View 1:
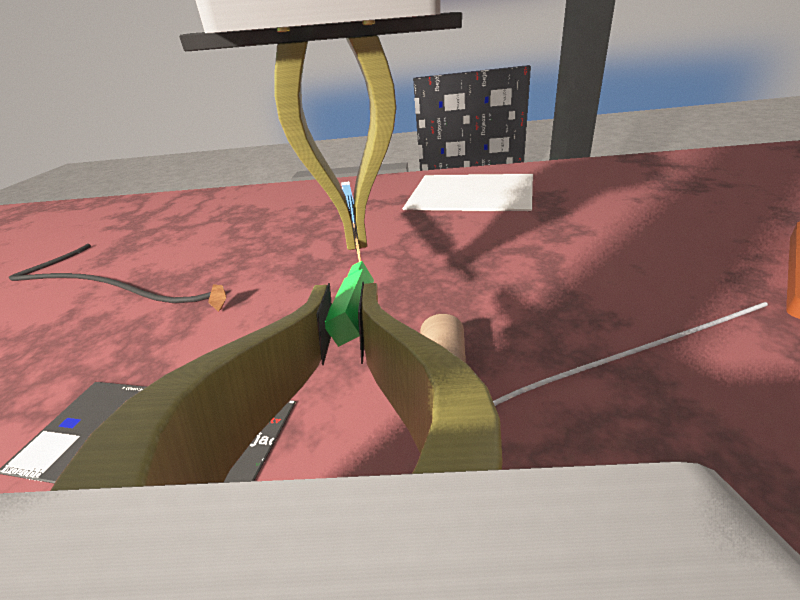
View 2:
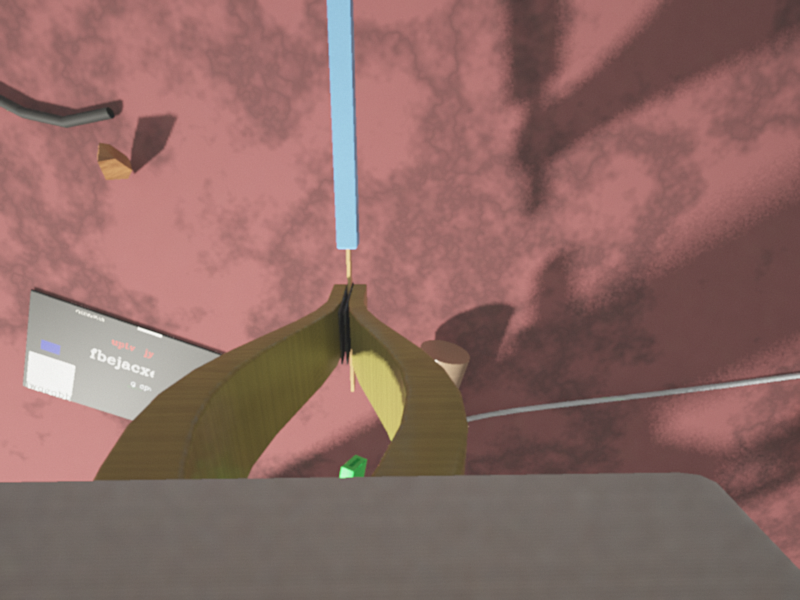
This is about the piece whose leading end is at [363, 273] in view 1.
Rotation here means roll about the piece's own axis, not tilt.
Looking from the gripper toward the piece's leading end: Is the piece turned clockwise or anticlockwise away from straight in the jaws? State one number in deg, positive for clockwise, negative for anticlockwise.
-28.1
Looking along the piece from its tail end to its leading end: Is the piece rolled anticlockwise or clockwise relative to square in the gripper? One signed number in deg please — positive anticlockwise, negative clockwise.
28.1
